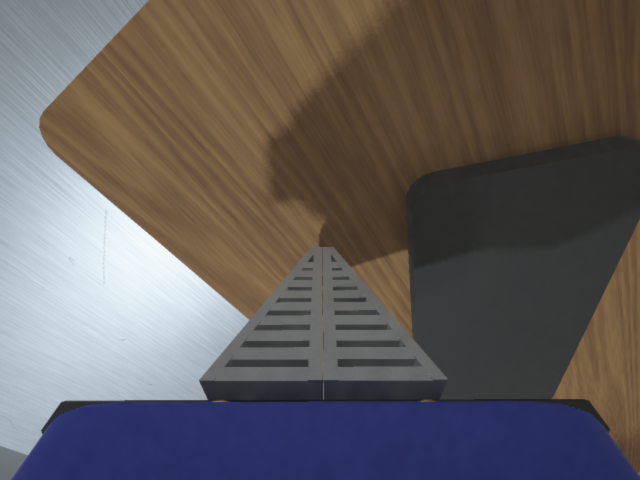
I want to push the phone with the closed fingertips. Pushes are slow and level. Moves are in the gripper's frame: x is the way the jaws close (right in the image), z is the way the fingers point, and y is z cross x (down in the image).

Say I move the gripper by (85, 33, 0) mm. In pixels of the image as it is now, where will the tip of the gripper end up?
(527, 325)

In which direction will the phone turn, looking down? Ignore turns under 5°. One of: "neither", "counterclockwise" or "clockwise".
clockwise

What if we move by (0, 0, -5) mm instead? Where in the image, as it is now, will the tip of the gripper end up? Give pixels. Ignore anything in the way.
(322, 276)

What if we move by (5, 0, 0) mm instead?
(336, 265)
